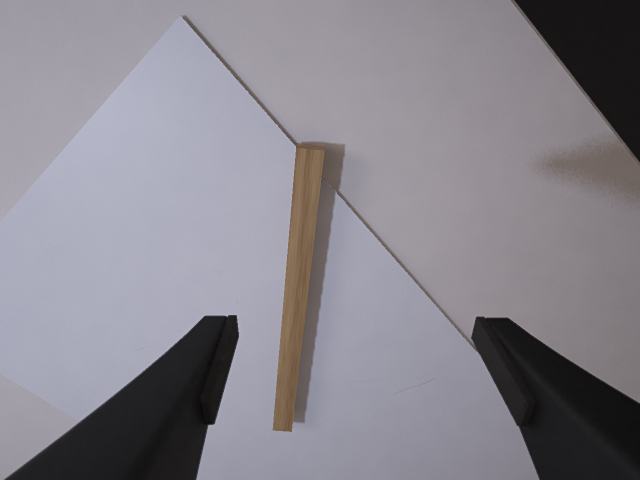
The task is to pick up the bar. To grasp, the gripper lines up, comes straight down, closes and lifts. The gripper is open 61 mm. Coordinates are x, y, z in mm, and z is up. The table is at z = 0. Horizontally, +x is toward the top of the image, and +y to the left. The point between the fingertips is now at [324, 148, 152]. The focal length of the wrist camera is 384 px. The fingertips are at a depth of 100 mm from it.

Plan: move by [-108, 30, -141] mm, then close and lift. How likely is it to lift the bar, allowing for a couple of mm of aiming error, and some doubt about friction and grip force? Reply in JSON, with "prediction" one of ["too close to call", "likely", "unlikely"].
{"prediction": "too close to call"}

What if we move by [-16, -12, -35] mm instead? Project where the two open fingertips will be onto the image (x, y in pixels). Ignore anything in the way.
[293, 296] and [462, 298]

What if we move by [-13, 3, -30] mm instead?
[249, 298] and [426, 299]
